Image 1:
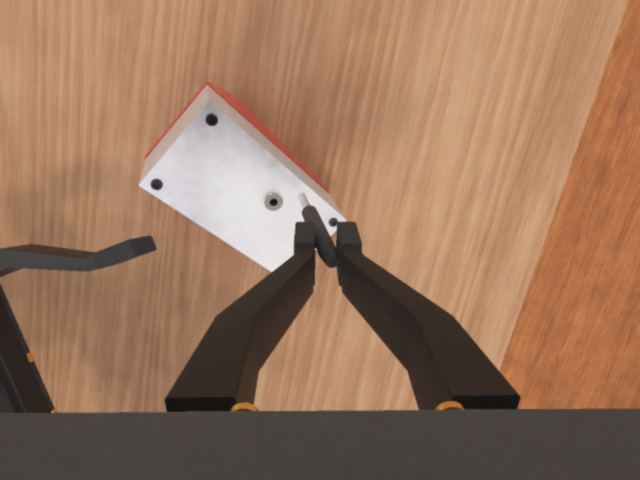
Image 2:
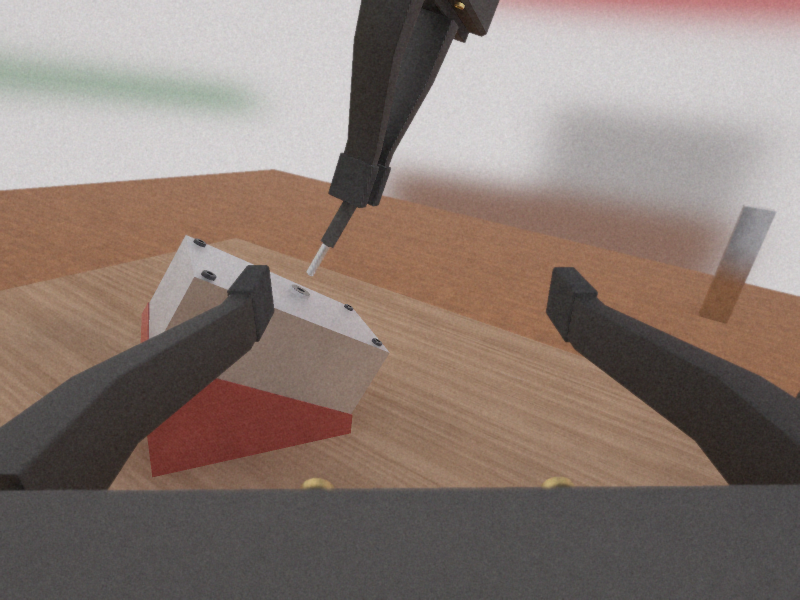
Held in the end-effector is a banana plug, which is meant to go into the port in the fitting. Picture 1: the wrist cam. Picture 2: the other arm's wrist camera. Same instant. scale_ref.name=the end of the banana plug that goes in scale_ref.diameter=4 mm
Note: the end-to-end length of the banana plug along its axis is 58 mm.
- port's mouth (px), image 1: (273, 202)
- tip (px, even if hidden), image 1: (301, 195)
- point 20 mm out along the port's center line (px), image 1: (281, 221)
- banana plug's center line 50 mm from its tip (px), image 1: (327, 250)
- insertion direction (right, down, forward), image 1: [-0.26, -0.53, 0.81]
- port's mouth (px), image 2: (300, 289)
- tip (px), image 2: (309, 274)
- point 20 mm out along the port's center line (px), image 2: (321, 253)
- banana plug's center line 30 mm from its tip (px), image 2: (339, 223)
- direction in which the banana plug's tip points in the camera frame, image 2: [-0.52, 0.84, 0.16]
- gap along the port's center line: 6 mm
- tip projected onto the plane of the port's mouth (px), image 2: (303, 284)
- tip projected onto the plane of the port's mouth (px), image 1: (299, 190)

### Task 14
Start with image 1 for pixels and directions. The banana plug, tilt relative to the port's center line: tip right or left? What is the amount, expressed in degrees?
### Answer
right, 1.5°

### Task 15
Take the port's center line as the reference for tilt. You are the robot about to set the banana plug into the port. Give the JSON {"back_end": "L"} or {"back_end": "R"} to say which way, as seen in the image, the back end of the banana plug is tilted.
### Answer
{"back_end": "L"}

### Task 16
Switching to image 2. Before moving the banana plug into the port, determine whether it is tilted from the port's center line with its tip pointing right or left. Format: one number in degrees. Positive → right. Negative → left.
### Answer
+0.3
